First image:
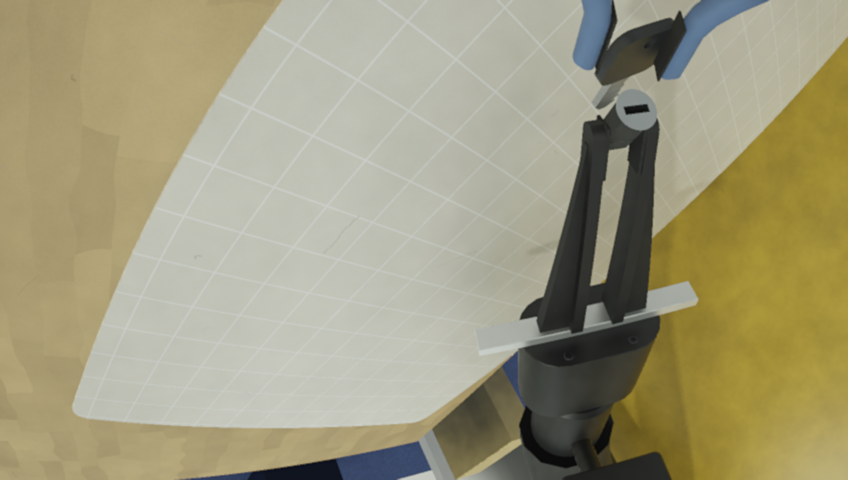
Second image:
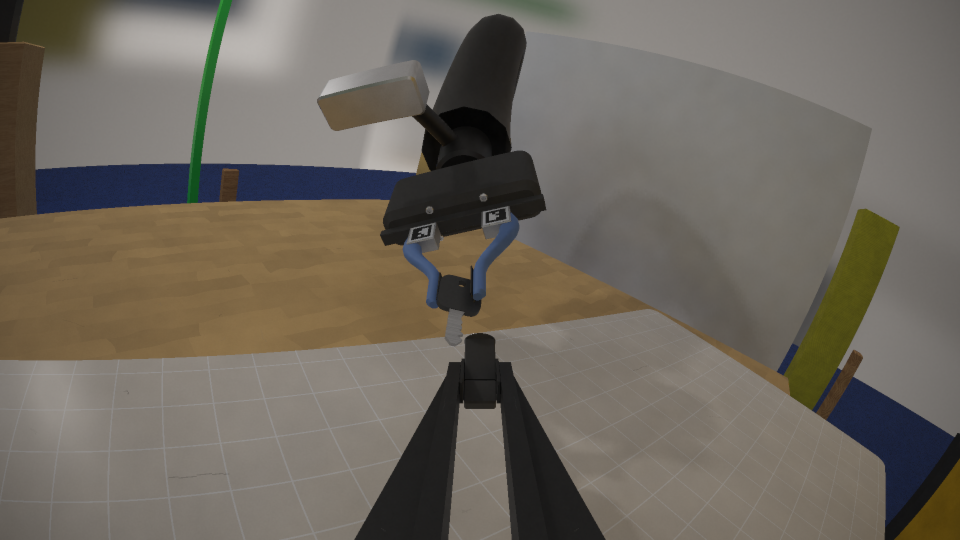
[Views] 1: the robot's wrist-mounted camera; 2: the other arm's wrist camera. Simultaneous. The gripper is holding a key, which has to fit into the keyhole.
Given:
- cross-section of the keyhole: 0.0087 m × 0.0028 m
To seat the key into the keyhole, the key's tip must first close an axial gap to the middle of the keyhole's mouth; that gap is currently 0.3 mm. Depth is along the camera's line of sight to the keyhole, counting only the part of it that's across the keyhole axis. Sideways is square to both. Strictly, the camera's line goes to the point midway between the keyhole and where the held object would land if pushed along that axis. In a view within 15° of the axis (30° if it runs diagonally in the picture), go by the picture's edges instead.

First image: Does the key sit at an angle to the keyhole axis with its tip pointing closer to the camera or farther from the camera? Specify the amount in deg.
5° closer

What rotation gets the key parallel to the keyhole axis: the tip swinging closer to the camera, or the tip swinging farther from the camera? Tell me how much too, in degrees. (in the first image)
5° farther

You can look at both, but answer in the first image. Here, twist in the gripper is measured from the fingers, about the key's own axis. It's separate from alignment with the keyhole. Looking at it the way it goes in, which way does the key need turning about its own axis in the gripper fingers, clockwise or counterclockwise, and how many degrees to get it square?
30° clockwise

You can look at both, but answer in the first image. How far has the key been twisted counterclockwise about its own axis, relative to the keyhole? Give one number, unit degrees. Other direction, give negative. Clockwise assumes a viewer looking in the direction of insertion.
+15

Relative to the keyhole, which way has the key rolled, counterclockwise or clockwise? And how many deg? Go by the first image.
15° counterclockwise

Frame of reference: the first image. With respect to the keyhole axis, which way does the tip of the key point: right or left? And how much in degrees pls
0°
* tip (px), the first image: (600, 105)
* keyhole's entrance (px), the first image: (636, 109)
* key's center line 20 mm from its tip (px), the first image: (623, 71)
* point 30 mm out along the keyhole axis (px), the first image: (675, 63)
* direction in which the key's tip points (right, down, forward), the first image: [0.00, 0.21, 0.98]
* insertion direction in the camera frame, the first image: [0.06, 0.14, 0.99]
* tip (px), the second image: (452, 344)
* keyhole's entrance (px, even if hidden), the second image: (479, 342)
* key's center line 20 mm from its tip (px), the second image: (457, 310)
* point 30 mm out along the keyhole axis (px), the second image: (479, 289)
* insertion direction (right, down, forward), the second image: [0.00, 0.74, -0.68]
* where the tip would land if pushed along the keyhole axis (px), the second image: (452, 345)
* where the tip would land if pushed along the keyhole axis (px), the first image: (600, 106)
